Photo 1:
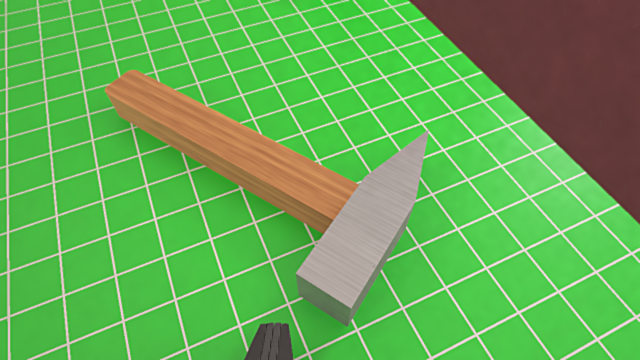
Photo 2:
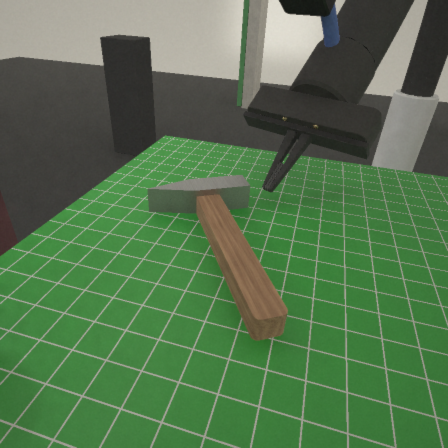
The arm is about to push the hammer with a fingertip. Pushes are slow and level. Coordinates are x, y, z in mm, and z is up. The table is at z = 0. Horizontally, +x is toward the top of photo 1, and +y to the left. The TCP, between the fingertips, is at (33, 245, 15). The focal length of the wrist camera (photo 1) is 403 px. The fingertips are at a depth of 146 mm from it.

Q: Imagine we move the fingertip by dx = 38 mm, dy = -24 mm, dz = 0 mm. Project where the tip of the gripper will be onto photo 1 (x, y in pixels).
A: (338, 236)

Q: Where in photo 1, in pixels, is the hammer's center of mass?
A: (353, 219)

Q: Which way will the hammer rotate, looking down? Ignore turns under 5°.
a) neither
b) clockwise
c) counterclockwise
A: a

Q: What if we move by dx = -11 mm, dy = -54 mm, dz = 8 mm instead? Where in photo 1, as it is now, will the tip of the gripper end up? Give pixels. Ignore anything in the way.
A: (432, 355)
